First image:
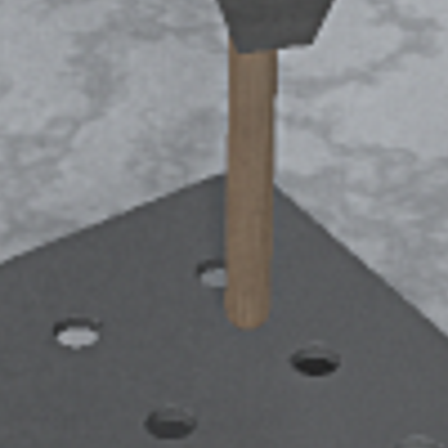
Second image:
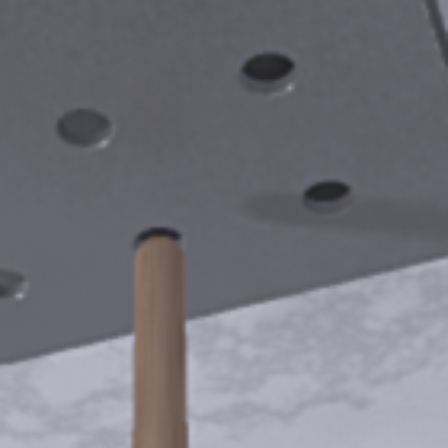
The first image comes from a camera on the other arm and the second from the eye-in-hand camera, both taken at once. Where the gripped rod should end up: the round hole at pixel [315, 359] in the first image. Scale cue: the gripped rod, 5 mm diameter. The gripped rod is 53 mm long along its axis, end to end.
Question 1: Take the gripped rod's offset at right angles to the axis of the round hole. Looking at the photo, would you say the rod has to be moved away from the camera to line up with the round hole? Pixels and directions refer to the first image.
Yes
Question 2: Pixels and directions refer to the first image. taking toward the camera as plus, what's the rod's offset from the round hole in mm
+1.7 mm
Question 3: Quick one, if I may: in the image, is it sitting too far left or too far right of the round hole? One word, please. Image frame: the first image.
left
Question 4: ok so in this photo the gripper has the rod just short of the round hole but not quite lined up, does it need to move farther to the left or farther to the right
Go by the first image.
farther to the right
